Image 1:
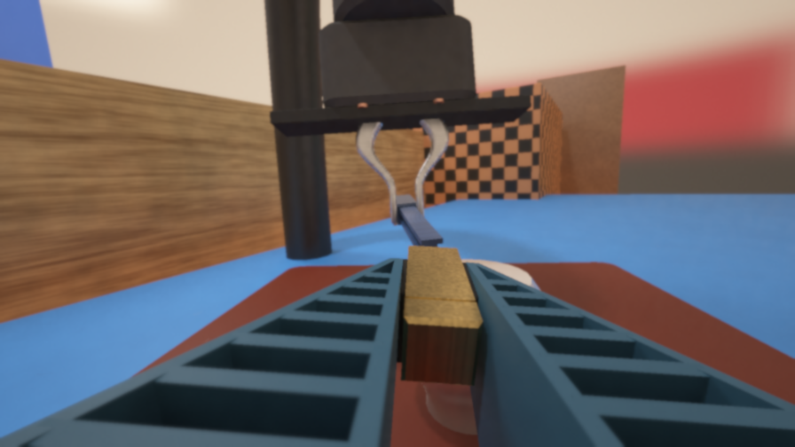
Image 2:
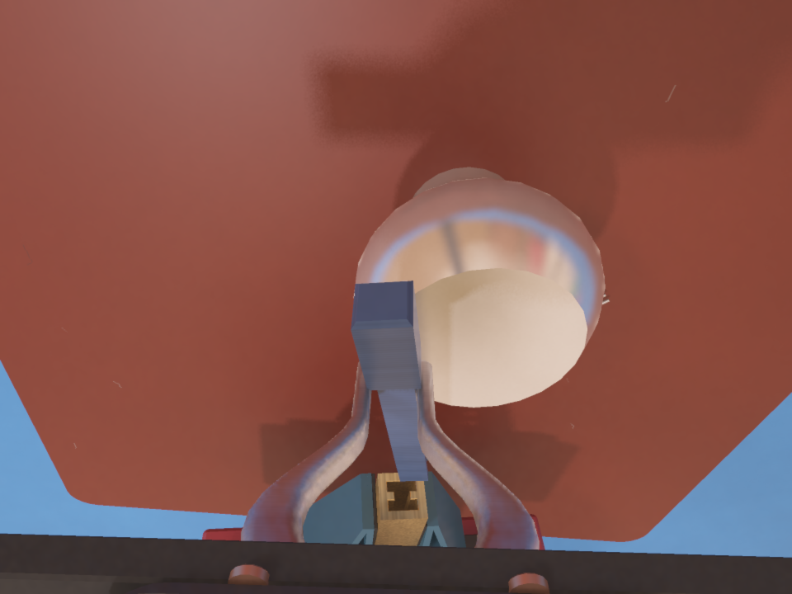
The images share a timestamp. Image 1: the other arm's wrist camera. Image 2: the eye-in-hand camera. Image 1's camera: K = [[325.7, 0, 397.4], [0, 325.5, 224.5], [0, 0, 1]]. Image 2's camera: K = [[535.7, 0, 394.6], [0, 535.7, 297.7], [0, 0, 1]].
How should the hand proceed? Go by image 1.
Tilt the grasped component's rear end 11.6° right, pivoting on its tip. Roll it 5.9° counterclockwise, as seen from its rear end. Move the grasped component 1.2 mm left and 0.9 mm to the near side. Then push it straight in.
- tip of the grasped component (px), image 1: [432, 249]
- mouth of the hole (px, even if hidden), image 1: [431, 269]
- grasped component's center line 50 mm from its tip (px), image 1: [406, 213]
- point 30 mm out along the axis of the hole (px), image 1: [427, 237]
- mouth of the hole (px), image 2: [402, 495]
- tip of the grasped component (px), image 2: [414, 467]
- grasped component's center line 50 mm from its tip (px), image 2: [394, 366]
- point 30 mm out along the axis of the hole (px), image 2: [415, 450]
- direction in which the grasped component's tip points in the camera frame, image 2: [0.11, 0.65, 0.75]
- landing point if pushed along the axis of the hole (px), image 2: [406, 493]
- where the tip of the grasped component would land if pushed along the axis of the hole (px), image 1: [435, 271]

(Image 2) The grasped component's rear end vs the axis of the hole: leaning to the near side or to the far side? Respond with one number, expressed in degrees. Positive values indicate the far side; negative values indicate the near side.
-4.1
